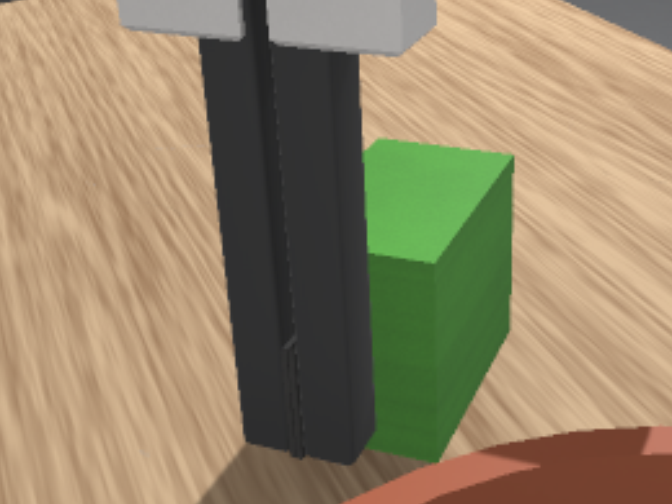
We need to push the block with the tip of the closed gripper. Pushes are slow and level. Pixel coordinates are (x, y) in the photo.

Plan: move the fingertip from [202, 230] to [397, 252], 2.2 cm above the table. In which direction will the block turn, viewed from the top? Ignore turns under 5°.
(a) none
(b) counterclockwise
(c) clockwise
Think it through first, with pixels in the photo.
In the photo, it goes mostly right.
The center of mass is at [405, 289].
The push's line passes above the center of mass.
Pushing right, above the center of mass, turns it clockwise.
Answer: c
